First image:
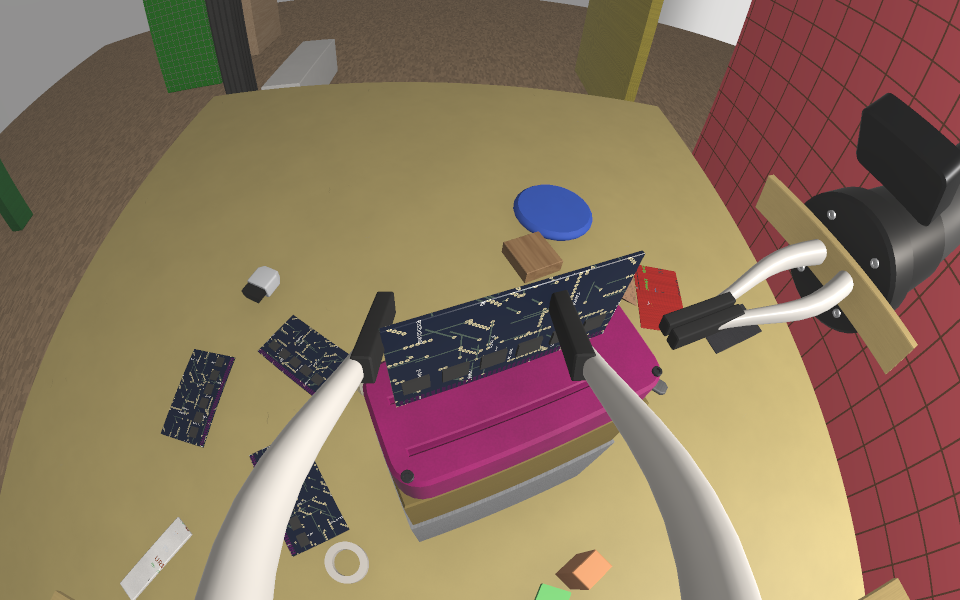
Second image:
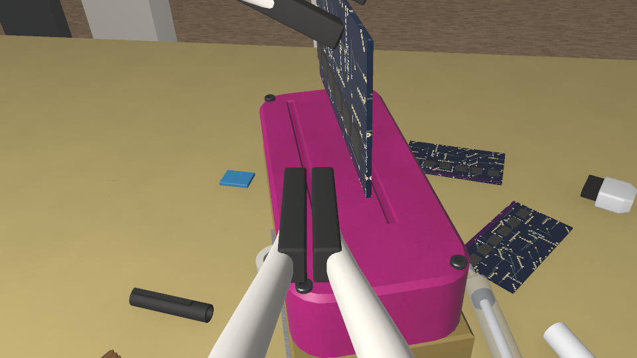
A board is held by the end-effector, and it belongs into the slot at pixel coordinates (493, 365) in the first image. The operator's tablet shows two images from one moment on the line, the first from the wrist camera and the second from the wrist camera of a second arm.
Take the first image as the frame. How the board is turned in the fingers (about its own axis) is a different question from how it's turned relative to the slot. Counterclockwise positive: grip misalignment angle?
+22°
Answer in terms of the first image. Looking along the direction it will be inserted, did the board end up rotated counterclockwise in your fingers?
Yes
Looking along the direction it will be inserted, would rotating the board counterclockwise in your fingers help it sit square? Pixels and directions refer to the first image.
No
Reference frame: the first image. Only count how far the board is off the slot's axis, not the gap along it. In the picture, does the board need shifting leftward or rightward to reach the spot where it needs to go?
It needs shifting leftward.
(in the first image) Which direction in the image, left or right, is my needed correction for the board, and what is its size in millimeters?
Left, 5 mm
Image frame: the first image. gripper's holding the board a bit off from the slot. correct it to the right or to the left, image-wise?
to the left
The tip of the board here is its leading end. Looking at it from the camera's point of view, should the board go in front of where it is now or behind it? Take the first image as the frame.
behind
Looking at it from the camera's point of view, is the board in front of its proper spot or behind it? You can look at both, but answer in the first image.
front
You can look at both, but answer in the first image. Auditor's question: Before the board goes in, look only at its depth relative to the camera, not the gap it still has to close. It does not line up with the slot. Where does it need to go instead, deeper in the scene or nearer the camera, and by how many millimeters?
Deeper in the scene, 6 mm
